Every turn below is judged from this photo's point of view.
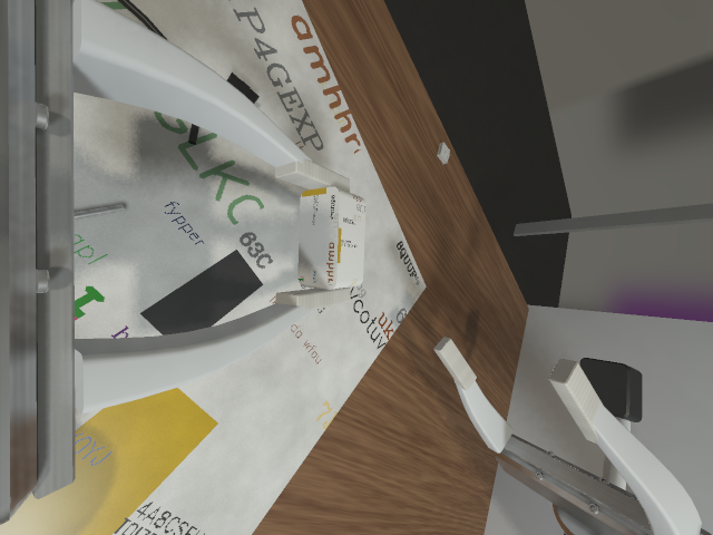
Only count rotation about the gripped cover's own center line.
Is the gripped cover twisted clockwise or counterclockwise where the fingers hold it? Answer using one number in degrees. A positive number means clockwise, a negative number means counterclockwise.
3
